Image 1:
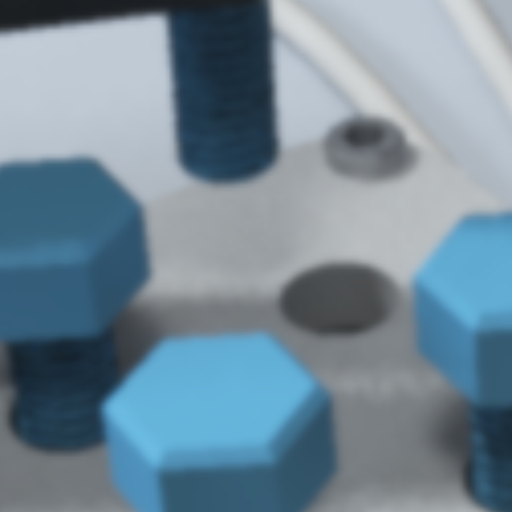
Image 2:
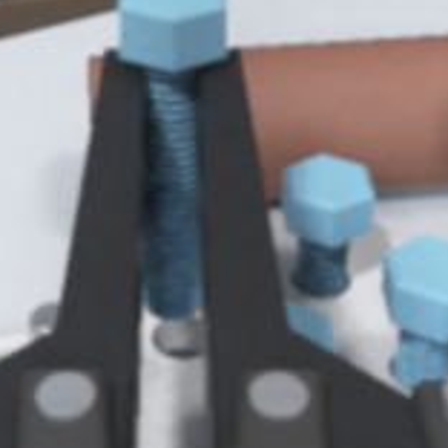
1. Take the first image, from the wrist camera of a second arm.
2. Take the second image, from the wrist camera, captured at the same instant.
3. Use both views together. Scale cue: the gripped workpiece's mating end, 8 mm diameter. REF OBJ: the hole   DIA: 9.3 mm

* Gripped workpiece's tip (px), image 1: [228, 157]
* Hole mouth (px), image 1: [339, 298]
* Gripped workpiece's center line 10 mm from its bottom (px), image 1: [220, 43]
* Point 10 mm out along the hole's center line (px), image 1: [330, 190]
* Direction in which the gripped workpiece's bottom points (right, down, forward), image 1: [0.07, 0.85, 0.52]
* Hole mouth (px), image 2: [182, 337]
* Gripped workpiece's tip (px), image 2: [171, 303]
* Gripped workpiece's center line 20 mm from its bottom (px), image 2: [172, 176]
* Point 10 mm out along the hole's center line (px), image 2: [183, 282]
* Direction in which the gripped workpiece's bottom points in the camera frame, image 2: [0.00, 0.90, 0.45]
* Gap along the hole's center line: 12.5 mm
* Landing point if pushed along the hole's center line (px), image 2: [172, 374]
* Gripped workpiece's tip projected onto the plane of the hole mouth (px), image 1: [242, 290]

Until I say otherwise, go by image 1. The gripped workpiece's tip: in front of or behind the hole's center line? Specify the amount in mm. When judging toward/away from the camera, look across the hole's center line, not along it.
Behind, 2.1 mm

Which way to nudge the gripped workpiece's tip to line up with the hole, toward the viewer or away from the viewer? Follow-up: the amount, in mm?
Toward, 2.1 mm

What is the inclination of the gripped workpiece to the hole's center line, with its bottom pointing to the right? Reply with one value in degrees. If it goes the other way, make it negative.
-1.6

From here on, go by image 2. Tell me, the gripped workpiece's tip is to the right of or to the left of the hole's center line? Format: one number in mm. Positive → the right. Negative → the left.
-1.5

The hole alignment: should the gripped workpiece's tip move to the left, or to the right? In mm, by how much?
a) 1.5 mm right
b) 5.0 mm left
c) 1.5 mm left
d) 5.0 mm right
a

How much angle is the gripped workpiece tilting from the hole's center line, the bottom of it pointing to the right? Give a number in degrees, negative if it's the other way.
0.0
